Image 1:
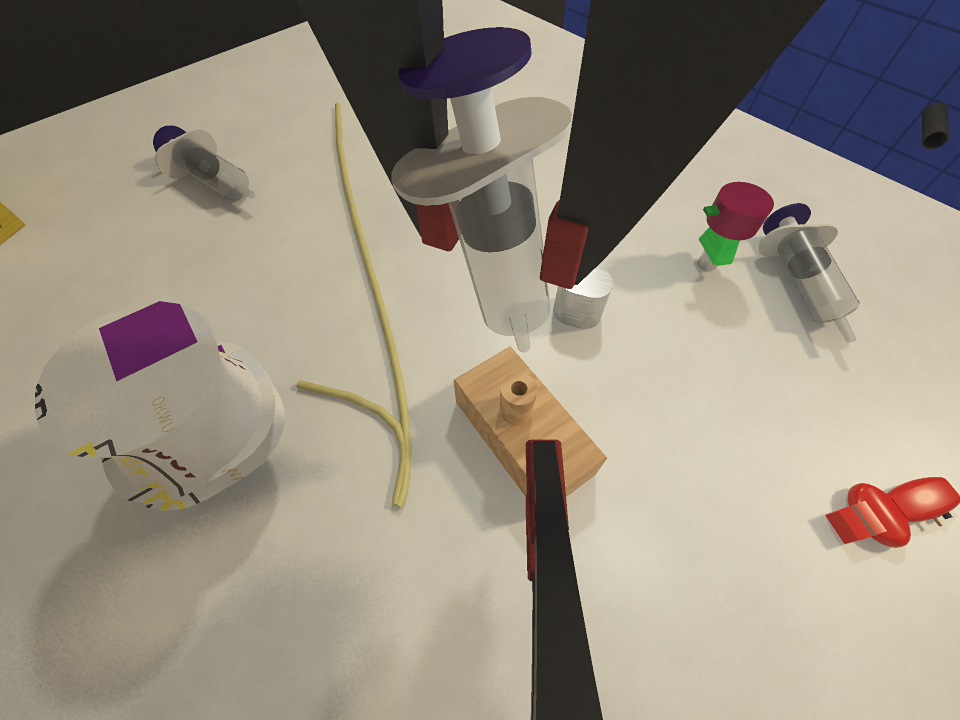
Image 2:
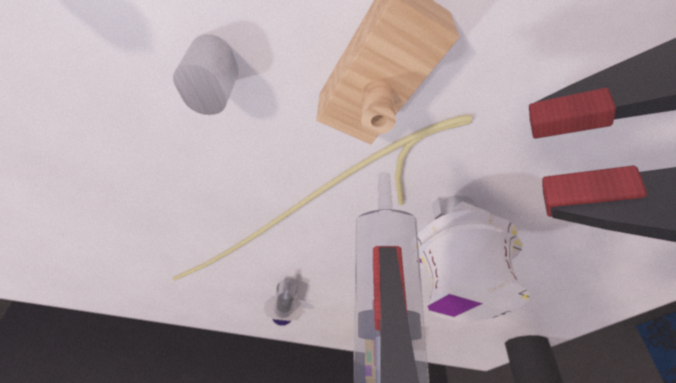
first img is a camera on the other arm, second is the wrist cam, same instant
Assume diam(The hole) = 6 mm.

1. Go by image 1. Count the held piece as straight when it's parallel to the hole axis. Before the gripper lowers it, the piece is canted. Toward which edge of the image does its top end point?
Left

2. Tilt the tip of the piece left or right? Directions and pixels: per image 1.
Left

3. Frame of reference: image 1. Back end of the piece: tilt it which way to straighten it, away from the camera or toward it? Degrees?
Toward the camera, 3.8°

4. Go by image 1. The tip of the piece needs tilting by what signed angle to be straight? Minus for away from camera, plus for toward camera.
-3.8°

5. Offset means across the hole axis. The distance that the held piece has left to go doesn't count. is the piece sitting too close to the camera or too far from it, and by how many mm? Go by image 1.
too close to the camera, 0.8 mm
